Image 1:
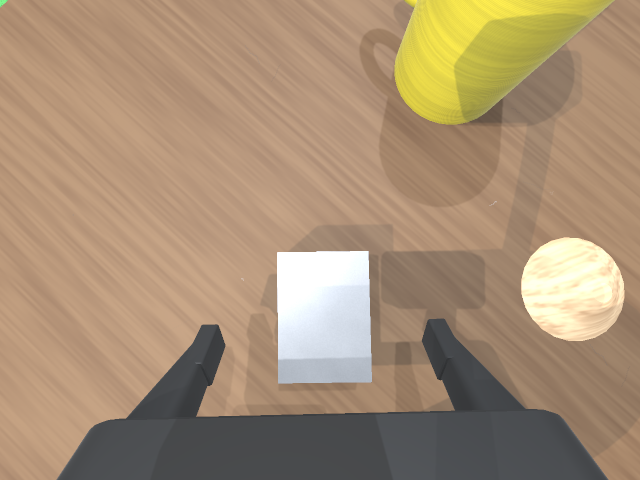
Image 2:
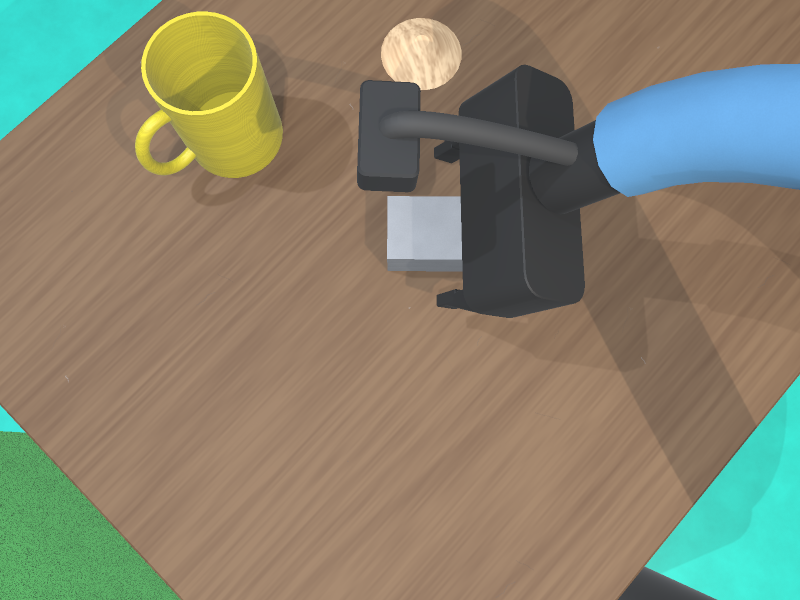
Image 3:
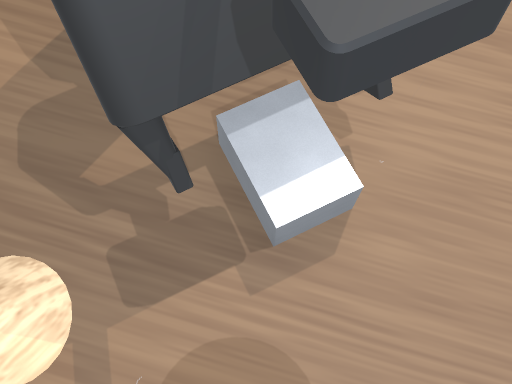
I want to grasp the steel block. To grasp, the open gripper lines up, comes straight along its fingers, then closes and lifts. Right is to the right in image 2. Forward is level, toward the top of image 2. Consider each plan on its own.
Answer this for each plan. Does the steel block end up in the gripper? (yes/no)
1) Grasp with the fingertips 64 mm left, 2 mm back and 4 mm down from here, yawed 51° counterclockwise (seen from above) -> no
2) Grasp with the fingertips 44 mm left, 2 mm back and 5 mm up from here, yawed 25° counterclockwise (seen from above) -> no
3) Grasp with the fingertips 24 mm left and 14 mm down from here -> yes
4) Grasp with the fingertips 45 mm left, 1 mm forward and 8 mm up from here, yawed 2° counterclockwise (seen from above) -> no
